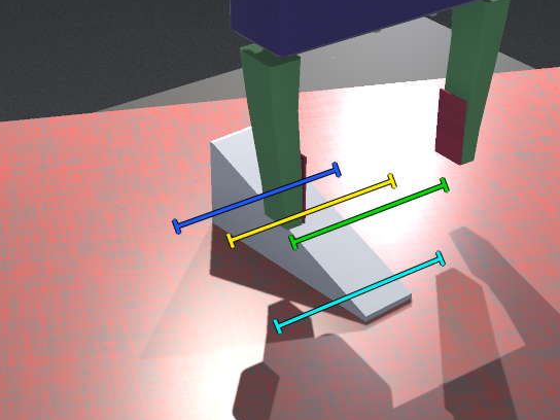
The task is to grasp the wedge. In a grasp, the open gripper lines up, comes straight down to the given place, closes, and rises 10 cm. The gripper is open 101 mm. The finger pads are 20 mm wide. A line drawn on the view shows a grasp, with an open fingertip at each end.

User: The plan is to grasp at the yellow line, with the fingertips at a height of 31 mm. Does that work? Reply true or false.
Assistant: false
